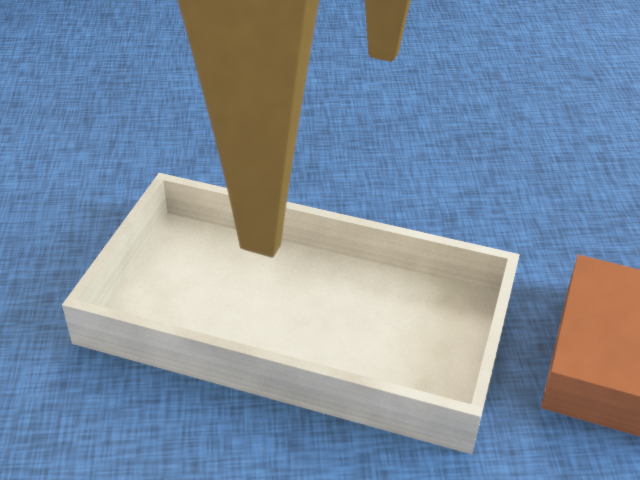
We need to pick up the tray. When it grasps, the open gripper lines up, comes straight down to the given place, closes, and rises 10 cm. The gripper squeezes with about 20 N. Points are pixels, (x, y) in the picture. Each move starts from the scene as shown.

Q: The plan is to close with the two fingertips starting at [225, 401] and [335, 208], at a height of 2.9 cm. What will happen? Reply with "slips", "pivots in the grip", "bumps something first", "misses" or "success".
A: misses

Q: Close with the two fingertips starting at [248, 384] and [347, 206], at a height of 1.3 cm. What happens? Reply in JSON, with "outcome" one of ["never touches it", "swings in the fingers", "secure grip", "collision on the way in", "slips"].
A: {"outcome": "secure grip"}

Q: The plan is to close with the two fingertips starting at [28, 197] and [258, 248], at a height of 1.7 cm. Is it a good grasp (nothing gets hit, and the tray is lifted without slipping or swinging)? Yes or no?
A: Yes

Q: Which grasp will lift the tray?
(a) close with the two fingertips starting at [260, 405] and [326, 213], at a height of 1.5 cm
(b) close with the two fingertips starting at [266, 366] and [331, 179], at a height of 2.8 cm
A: (a)

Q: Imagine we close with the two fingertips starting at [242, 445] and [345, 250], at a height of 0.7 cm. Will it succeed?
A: No.
